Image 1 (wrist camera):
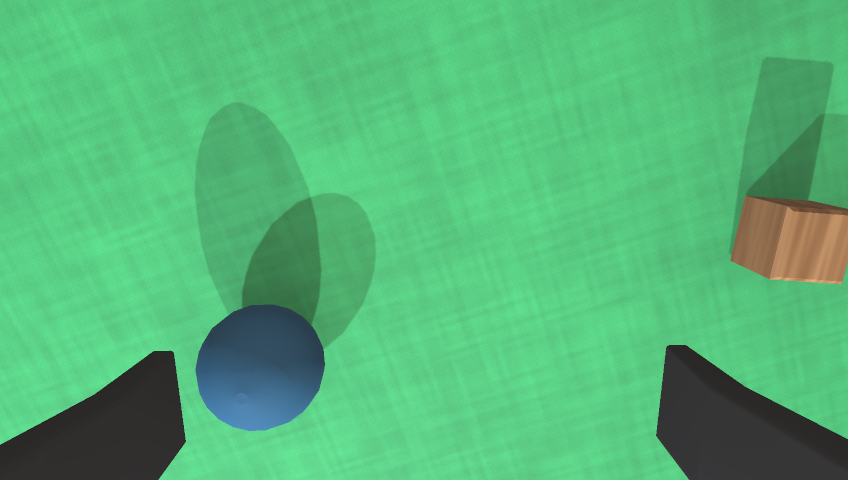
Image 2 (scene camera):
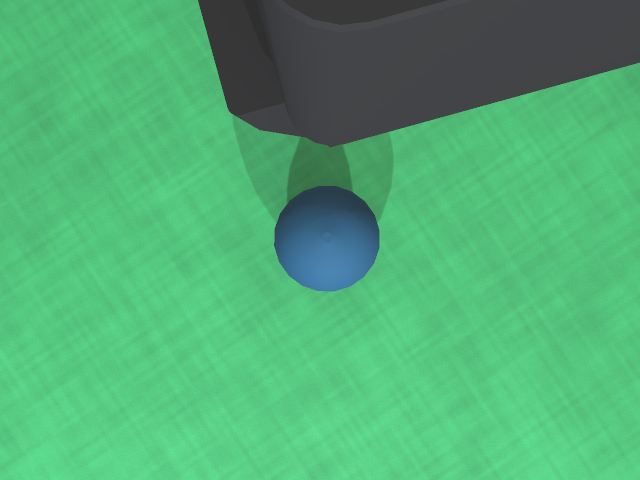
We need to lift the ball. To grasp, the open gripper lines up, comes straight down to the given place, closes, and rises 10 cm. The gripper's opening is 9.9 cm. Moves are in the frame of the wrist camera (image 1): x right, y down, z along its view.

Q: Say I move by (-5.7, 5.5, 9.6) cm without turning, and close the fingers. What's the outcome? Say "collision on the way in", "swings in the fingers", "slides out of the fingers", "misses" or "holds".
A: misses

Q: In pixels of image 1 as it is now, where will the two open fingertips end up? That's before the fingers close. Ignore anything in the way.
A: (152, 463) and (404, 460)

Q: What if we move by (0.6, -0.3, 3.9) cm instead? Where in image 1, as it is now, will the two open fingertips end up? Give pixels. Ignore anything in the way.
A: (266, 342) and (616, 338)

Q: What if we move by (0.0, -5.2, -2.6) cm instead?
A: (101, 114) and (736, 109)
